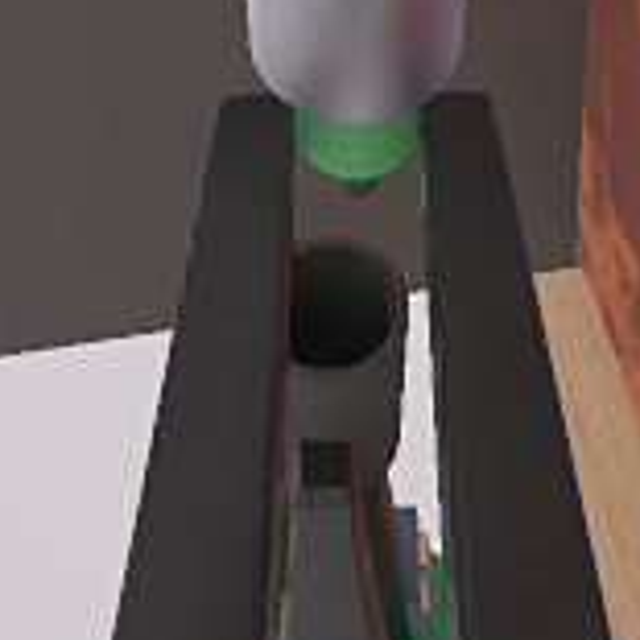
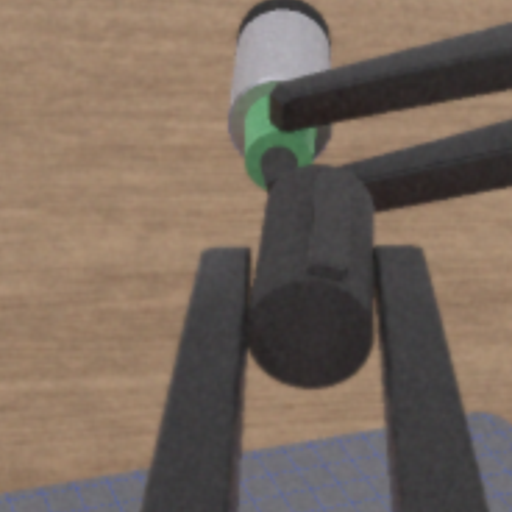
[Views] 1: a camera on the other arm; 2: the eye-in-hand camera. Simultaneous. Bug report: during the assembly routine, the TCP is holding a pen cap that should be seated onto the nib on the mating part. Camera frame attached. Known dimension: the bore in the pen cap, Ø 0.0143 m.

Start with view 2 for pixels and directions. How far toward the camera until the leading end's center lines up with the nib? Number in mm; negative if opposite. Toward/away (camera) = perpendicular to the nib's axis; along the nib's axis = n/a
-3.3
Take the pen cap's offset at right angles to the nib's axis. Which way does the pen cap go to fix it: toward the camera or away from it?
Away from the camera, 3.3 mm.
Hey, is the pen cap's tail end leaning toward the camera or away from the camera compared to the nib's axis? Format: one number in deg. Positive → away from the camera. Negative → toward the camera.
-1
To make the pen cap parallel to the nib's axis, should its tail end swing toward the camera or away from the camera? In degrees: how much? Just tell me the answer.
Away, 1 degree
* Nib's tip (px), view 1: [357, 181]
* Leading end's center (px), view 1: [328, 306]
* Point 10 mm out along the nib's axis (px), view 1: [358, 230]
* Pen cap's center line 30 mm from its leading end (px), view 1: [329, 414]
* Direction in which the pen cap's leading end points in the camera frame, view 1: [0.07, -0.56, -0.82]
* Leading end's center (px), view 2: [319, 212]
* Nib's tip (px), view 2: [277, 189]
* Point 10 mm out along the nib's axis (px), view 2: [276, 218]
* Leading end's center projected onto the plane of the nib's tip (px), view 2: [319, 172]
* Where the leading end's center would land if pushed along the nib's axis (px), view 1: [326, 241]
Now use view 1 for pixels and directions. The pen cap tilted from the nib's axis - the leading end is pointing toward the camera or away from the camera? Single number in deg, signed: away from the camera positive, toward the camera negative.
-3
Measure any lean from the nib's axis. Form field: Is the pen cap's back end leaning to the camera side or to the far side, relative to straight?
The back end leans 3° to the far side.
